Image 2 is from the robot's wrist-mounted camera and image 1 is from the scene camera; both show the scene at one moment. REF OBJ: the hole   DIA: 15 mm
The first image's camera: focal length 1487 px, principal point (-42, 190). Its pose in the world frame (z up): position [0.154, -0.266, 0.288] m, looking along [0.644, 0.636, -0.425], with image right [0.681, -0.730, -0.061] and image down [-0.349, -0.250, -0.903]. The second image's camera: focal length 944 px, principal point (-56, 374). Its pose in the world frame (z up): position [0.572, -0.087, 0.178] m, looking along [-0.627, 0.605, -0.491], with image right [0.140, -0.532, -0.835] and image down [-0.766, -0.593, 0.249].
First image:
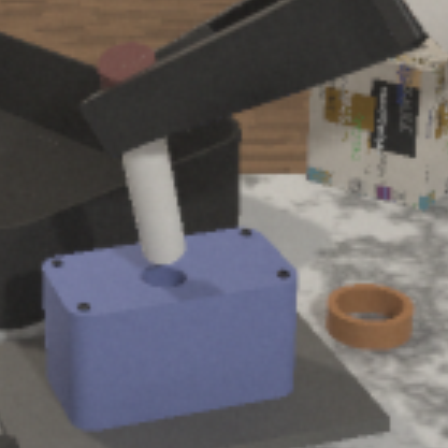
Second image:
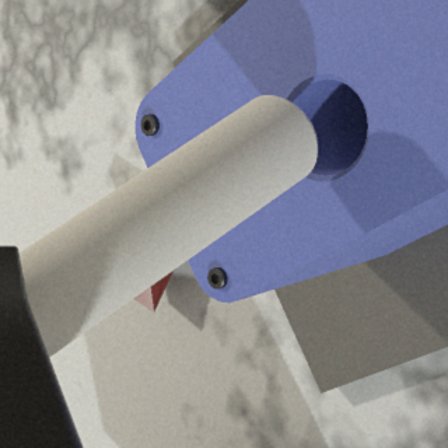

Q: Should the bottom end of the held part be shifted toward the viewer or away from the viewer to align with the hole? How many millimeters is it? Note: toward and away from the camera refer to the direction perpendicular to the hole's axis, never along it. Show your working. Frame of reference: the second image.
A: The second image: tip at (282, 135), hole at (322, 128)
The first image: tip at (164, 250), hole at (164, 275)
Let g be the gap along the axis, d the offset away from the second image's camera, and s the offset downward in the second image
s ≈ -0.1 mm
In the second image it looks 5.7 mm out along the axis: 0.6 g + 0.8 d = 5.7
In the first image it looks 8.4 mm out along the axis: 0.88 g + 0.01 d - 0.48 s = 8.4
Solving: g = 9.5 mm, d = 0.0 mm
Answer: 0.0 mm

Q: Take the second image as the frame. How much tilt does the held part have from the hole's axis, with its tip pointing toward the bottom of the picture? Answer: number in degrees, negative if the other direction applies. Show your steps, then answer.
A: Tip at (282, 135)
30 mm back along its center line: (141, 231)
If it were straight, that would be at (140, 162)
The difference has a component of 69.2 px toward the bottom of the picture
At about 7.11 px/mm, that's 69.2 / 7.11 = 9.7 mm
Its tail end leans asin(9.7 / 30) = 19° that way, so its tip points toward the top of the picture
Answer: -19

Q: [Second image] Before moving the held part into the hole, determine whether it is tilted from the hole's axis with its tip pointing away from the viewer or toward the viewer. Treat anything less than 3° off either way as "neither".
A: toward

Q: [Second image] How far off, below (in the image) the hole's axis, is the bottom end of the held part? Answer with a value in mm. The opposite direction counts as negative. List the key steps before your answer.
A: Tip at (282, 135), hole at (322, 128)
Gap along the axis ≈ 9.5 mm
Pushed straight in, it lands at (322, 128)
Its miss has a component of 0.4 px toward the top of the picture
Scale that way ≈ 6.38 px/mm
Offset = 0.4 / 6.38 = 0.1 mm
Answer: -0.1
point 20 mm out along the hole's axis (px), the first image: (164, 222)
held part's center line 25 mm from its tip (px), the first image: (153, 198)
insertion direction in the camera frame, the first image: [0.06, 0.90, 0.42]
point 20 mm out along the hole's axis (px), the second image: (236, 145)
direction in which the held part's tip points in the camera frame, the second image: [0.79, -0.54, 0.30]
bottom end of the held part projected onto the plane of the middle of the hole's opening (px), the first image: (164, 275)

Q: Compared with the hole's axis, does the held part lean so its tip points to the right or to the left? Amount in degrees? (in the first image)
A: 8° right

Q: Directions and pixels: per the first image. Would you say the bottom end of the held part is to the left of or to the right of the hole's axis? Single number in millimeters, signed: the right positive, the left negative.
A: 0.0
